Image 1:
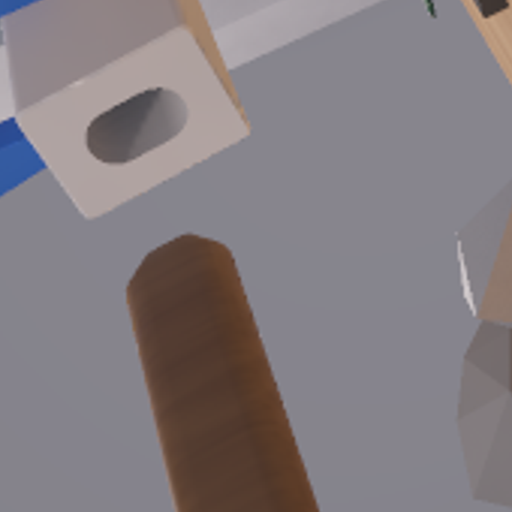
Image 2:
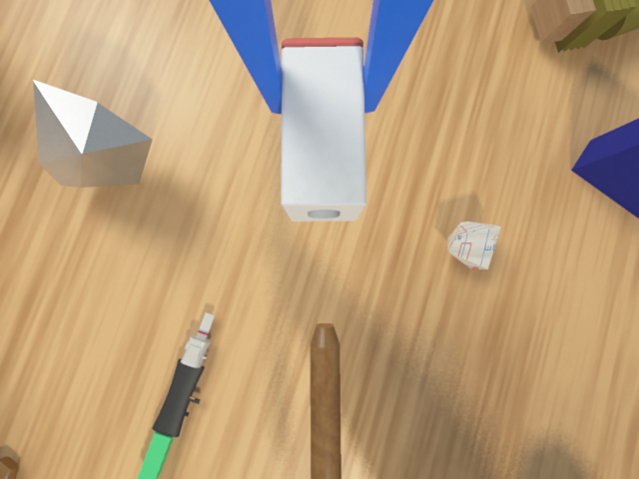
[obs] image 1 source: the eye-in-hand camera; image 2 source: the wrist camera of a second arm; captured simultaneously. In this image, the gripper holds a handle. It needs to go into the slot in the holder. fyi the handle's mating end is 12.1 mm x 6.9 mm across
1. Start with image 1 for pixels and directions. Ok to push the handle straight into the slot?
Yes. It's lined up and straight, so guide it straight in.
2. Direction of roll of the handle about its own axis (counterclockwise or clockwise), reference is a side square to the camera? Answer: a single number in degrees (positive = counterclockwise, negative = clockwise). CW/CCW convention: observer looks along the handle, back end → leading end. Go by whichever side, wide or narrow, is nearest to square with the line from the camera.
15
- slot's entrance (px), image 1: [137, 126]
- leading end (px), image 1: [173, 256]
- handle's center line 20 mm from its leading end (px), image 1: [208, 378]
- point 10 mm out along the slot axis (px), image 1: [149, 170]
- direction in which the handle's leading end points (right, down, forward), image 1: [-0.27, -0.48, 0.84]
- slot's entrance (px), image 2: [323, 214]
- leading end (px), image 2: [324, 325]
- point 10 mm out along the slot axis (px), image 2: [324, 254]
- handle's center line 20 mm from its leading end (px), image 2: [325, 411]
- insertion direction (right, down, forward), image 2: [-0.01, -1.00, 0.09]
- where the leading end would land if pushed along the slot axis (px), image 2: [323, 214]
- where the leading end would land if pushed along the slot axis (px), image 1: [137, 126]
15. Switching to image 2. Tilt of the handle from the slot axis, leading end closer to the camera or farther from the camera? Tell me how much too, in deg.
0°
